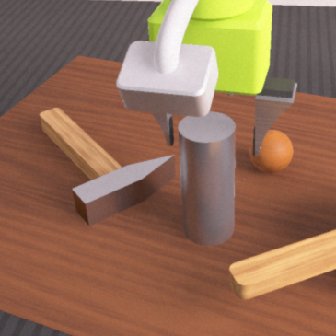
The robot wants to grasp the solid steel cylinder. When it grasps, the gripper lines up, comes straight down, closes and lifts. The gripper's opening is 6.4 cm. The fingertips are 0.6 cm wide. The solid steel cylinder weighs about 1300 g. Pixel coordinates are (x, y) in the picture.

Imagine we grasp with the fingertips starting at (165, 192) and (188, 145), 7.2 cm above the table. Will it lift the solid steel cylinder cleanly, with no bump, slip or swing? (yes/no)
no
